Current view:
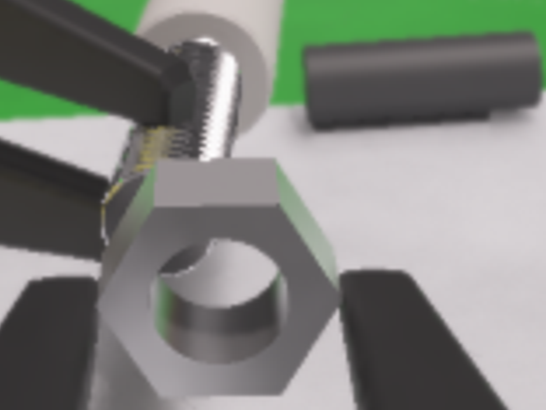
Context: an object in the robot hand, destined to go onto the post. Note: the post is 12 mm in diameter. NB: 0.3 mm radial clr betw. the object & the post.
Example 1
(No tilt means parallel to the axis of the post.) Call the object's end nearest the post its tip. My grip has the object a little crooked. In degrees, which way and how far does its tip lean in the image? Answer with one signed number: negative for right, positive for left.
5°
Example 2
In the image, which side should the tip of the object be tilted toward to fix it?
Right
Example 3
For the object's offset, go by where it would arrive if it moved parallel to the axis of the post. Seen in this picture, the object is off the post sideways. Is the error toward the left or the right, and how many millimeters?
Toward the right, 6.1 mm
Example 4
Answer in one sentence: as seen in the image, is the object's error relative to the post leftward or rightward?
Its error is rightward.
